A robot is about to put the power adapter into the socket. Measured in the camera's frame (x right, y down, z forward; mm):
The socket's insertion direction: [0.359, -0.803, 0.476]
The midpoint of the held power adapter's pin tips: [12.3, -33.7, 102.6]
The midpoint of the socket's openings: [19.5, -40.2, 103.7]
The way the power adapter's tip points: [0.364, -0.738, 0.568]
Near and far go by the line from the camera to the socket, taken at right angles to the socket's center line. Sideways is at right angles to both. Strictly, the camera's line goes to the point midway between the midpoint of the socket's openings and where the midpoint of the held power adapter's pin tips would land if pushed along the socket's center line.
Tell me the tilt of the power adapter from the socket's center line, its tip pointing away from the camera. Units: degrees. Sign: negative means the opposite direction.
+6

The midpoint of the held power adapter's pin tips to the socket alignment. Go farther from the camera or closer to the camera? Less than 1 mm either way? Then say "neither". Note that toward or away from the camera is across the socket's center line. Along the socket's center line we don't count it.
closer

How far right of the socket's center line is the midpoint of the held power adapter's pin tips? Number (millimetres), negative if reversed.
-4.0
